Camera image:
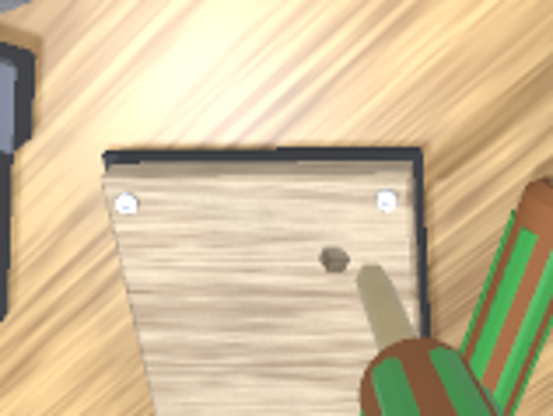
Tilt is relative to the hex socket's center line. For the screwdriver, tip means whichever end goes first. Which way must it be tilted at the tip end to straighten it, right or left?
right
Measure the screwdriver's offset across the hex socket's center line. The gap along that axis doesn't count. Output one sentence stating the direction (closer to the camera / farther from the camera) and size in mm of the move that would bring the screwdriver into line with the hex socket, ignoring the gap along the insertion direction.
Move it 10.2 mm farther from the camera.
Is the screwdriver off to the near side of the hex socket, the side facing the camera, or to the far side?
near
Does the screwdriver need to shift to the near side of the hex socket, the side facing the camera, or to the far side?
far
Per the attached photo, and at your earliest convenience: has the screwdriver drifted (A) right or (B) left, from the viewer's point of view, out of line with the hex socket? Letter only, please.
A
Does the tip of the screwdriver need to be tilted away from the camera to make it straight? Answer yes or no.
no
